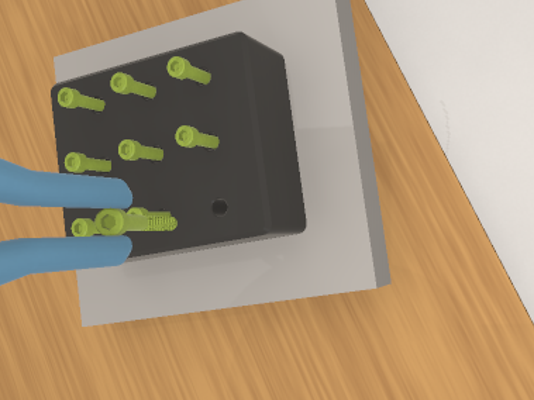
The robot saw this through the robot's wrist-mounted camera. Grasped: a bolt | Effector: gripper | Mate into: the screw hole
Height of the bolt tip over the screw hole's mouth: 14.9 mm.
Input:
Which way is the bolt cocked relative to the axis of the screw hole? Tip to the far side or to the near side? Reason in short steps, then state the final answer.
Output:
If it were straight, the bolt would be seen about 39° from end-on
It's seen about 21° from end-on
Its tail end leans 39 - 21 = 18° to the near side, so its tip points to the far side
Answer: Far side
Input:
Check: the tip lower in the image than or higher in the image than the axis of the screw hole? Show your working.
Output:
Tip at (170, 223), screw hole at (218, 207)
Gap along the axis ≈ 14.9 mm
Pushed straight in, it lands at (213, 223)
Its miss has a component of 16.0 px toward the bottom of the picture
Scale that way ≈ 4.27 px/mm
Offset = 16.0 / 4.27 = 3.7 mm
Answer: Lower
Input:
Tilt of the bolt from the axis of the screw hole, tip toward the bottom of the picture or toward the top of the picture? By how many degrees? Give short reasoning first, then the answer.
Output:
Tip at (170, 223)
20 mm back along its center line: (125, 222)
If it were straight, that would be at (92, 223)
The difference has a component of 2.0 px toward the top of the picture
At about 5.71 px/mm, that's 2.0 / 5.71 = 0.4 mm
Its tail end leans asin(0.4 / 20) = 1° that way, so its tip points toward the bottom of the picture
Answer: Down, 1 degree
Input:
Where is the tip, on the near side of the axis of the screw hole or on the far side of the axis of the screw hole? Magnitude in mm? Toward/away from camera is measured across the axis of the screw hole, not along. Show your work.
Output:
Tip at (170, 223), screw hole at (218, 207)
Gap along the axis ≈ 14.9 mm
Pushed straight in, it lands at (213, 223)
Its miss has a component of 4.6 px to the far side
Scale that way ≈ 3.68 px/mm
Offset = 4.6 / 3.68 = 1.2 mm
Answer: Far side, 1.2 mm
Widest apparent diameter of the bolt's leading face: 15 px
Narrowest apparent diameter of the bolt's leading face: 14 px
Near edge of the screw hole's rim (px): (226, 207)
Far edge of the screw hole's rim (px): (211, 207)
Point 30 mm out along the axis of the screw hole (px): (119, 203)
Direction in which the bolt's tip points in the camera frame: [-0.03, 0.04, 1.00]
